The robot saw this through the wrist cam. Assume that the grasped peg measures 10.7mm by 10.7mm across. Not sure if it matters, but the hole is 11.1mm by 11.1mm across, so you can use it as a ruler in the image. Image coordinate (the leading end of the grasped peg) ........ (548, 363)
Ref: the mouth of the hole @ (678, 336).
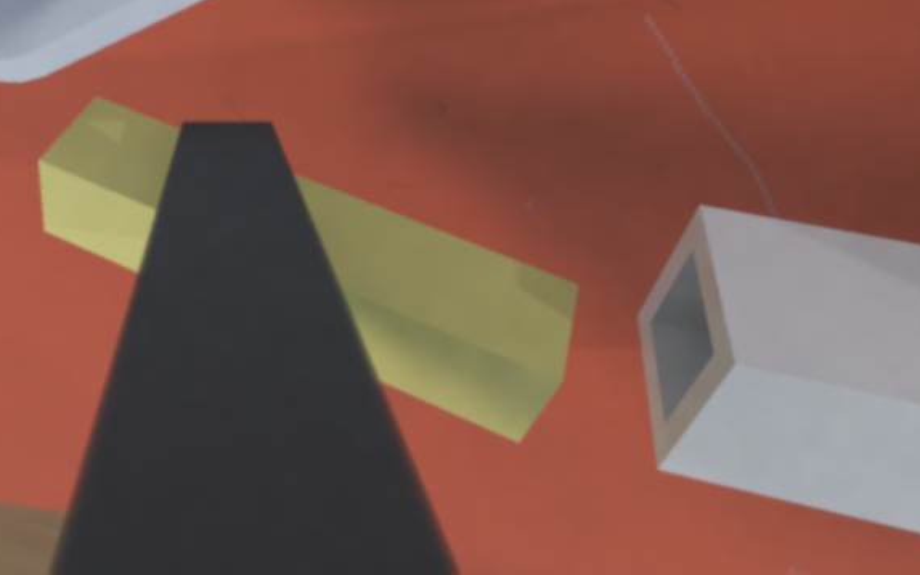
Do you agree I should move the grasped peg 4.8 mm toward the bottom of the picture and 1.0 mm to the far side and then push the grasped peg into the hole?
No. That move goes the wrong way. Tilt the grasped peg's tail end 10.8° toward the bottom of the picture, pivoting on its tip. Move the grasped peg 4.8 mm toward the top of the picture and 1.0 mm to the far side. Then push it straight in.
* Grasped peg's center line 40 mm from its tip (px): (153, 198)
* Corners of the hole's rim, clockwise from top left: (692, 249), (714, 353), (664, 424), (650, 321)
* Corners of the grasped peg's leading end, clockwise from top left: (578, 284), (562, 381), (518, 442), (537, 348)
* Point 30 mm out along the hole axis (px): (343, 265)
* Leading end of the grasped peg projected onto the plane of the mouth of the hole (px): (676, 392)
